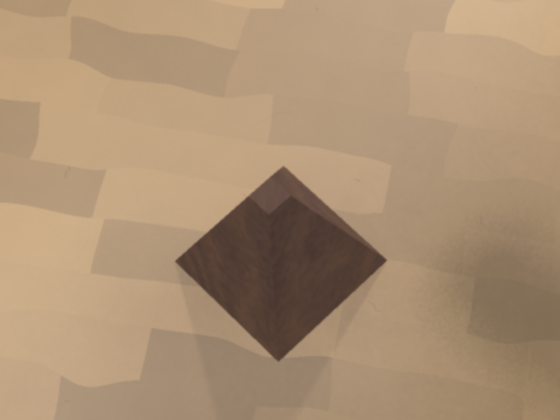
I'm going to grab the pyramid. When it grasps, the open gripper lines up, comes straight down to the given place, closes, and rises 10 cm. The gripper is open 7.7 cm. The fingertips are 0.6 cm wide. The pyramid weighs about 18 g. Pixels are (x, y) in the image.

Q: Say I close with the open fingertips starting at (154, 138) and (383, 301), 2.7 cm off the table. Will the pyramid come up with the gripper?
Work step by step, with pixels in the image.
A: Way in: clear.
The fingers overlap it by 1.5 cm from their tips.
Width at the pads: 1.9 cm
Once gripped, the pads press on it about 25° from head-on.
Weight: about 18 g
Center of mass: (277, 242), 0.1 cm horizontally from the middle of where it's gripped
The pads can hold that.
Answer: Yes.
